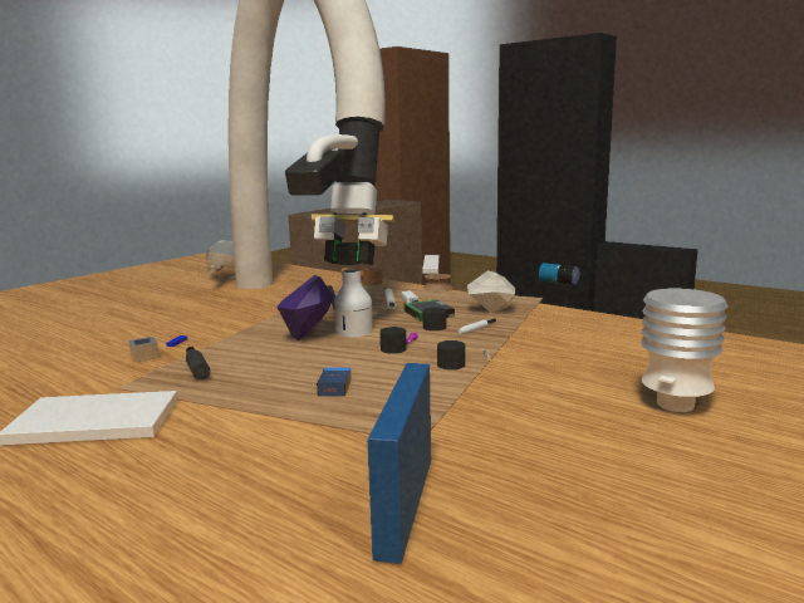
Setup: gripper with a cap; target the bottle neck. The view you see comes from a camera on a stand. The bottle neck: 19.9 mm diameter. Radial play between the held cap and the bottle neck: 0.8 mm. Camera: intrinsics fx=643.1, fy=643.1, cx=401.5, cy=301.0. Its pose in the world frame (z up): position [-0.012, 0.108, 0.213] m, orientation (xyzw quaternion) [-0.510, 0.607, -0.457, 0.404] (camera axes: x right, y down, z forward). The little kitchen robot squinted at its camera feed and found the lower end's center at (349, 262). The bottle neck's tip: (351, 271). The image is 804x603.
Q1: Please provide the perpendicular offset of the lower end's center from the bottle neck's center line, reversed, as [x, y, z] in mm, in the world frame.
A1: [0.3, -2.1, 0.0]

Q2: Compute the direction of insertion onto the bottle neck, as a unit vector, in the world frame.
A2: [0.00, 0.00, -1.00]

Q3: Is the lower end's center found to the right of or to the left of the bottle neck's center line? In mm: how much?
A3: Left, 2 mm

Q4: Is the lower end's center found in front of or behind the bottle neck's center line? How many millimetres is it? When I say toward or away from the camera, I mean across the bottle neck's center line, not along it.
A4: Hard to tell from this view: probably between 20 mm in front and 7 mm behind. I'd look again from closer, or from another side.
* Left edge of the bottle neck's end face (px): (342, 271)
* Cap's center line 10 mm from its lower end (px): (348, 253)
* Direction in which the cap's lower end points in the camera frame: [0.02, 0.97, 0.25]
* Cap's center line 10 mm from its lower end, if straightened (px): (348, 253)
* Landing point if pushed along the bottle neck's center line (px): (349, 271)
